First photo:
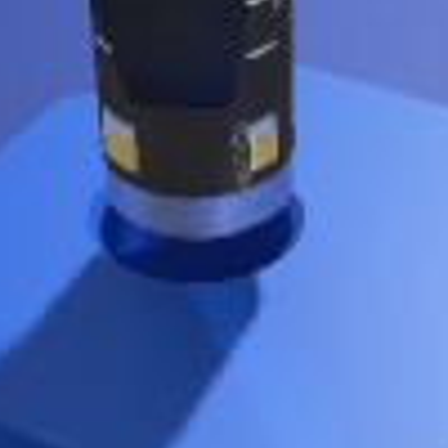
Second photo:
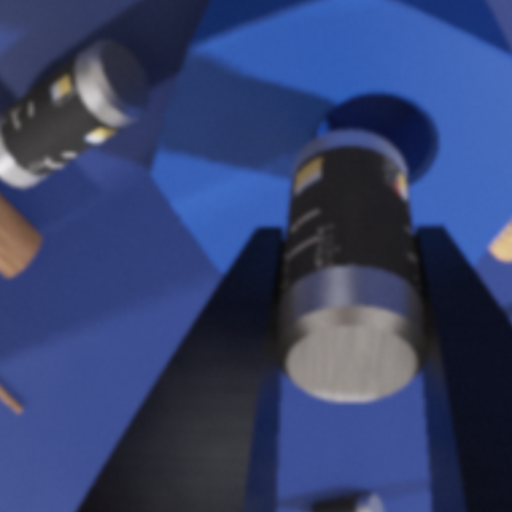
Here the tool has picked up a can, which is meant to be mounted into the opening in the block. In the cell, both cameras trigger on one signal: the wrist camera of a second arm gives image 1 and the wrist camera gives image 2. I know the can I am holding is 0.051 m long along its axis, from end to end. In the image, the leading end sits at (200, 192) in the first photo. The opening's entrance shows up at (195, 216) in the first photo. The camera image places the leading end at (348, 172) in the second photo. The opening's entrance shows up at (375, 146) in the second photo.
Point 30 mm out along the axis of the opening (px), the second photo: (381, 239)
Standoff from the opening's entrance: 8.0 mm
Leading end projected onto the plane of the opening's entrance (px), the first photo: (201, 243)
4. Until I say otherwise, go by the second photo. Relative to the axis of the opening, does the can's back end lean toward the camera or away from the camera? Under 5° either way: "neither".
neither
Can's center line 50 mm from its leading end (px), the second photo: (351, 362)
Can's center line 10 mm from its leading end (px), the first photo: (197, 127)
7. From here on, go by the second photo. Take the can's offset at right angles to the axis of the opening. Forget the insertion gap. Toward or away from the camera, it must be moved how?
Toward the camera
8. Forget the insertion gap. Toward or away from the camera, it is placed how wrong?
Too far away from the camera
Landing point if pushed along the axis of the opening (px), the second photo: (348, 150)
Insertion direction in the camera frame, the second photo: [-0.02, -0.70, 0.71]
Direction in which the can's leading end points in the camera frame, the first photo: [0.06, 0.84, 0.54]
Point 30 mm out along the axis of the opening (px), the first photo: (193, 20)
